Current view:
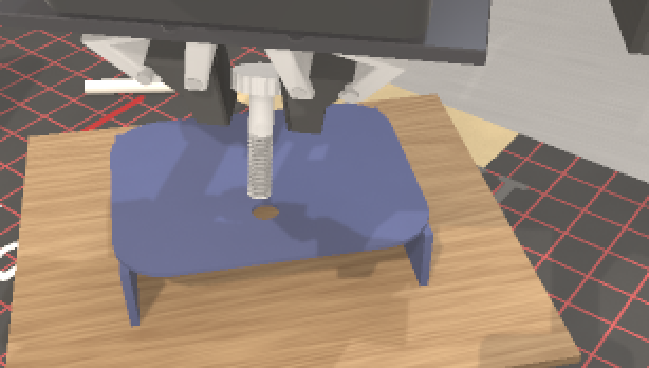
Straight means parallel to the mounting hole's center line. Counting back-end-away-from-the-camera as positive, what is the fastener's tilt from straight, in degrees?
16 degrees
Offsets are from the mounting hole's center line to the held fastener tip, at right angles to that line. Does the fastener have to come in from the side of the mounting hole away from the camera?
No
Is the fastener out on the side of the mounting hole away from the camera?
No
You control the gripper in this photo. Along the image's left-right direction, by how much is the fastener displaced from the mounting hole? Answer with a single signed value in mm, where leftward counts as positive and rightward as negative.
+2 mm
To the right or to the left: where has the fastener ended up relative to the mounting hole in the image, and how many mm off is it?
To the left, 2 mm
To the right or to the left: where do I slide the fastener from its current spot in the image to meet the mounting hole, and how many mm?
To the right, 2 mm
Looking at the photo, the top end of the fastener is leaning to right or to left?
right
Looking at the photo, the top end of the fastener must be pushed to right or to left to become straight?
left
